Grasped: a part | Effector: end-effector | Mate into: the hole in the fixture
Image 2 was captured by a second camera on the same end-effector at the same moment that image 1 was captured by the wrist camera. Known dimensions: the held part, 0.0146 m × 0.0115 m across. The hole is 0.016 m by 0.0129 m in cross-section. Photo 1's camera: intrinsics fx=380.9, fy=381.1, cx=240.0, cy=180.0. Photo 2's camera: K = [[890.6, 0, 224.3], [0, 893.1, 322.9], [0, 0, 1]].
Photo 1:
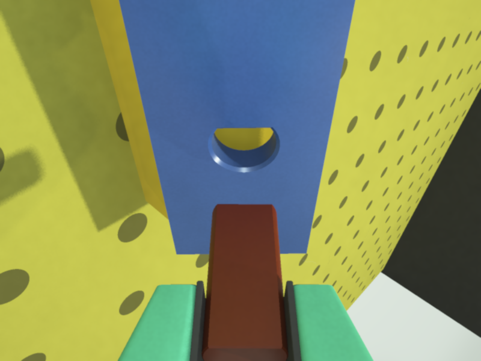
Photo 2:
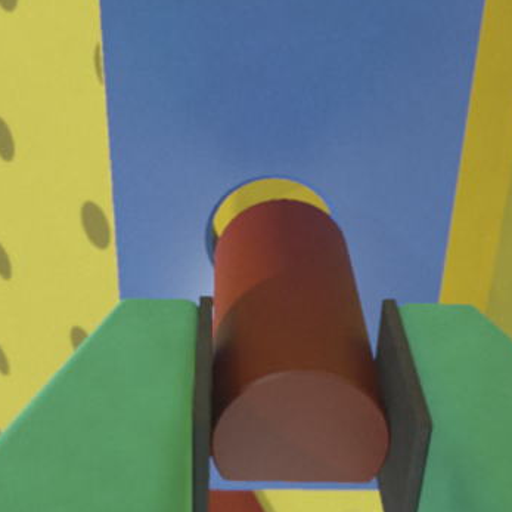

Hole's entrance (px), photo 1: (243, 146)
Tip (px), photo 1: (244, 215)
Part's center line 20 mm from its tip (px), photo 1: (244, 296)
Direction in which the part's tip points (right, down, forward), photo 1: [0.01, -0.70, 0.72]
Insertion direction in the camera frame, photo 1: [0.00, -0.70, 0.71]
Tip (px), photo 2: (281, 258)
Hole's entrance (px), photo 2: (273, 239)
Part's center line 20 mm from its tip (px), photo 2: (292, 364)
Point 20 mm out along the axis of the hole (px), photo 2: (279, 321)
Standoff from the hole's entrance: 1.70 cm
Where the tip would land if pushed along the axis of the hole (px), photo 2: (275, 194)
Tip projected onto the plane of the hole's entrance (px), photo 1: (243, 164)
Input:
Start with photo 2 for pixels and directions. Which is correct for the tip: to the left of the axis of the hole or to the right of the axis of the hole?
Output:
Right
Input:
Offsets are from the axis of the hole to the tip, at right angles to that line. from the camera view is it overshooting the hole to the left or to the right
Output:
to the right
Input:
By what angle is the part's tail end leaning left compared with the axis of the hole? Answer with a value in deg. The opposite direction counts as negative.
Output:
0
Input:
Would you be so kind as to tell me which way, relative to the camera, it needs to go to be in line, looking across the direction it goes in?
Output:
Away from the camera
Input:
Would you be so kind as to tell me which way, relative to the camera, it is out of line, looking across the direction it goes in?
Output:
Toward the camera
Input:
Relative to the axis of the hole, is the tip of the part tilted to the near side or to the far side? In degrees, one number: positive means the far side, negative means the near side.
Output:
-1
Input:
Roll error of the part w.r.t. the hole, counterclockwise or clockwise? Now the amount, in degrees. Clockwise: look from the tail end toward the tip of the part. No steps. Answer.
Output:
1 deg clockwise
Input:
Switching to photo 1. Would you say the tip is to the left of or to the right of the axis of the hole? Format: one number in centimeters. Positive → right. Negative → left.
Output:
0.00
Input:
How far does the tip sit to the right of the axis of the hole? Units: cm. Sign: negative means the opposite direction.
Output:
0.00
